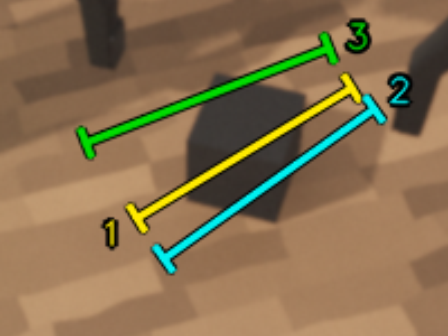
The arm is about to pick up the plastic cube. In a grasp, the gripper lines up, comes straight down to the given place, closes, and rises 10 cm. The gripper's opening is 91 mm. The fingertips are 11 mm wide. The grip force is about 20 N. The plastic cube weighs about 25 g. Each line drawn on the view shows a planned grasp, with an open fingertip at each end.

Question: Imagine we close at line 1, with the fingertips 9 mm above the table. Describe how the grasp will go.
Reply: It's held firmly, and lifts cleanly.
